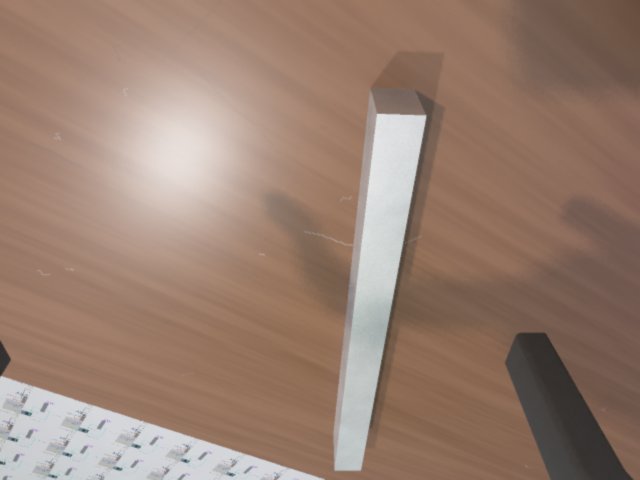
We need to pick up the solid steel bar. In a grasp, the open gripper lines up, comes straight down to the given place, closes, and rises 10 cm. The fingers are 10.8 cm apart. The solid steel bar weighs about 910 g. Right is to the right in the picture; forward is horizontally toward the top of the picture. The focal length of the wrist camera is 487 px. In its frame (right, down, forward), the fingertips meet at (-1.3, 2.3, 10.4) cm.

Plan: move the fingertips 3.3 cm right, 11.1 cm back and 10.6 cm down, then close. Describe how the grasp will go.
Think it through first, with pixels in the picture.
Open fingertips: (253, 327) and (458, 329)
Their height above the table: 1.7 cm
Way in: clear.
The fingers overlap it by 0.9 cm from their tips.
Width at the pads: 1.7 cm
Once gripped, the pads press on it head-on.
Weight: about 910 g
Center of mass: (364, 327), 0.4 cm horizontally from the middle of where it's gripped
The pads can hold that.
Answer: It's held firmly, and lifts cleanly.

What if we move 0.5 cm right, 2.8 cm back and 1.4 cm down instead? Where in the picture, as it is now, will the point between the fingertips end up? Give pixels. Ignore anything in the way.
(291, 376)

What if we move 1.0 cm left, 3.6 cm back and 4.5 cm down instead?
(248, 313)

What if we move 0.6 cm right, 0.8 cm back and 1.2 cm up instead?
(287, 419)

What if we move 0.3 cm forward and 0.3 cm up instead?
(257, 349)
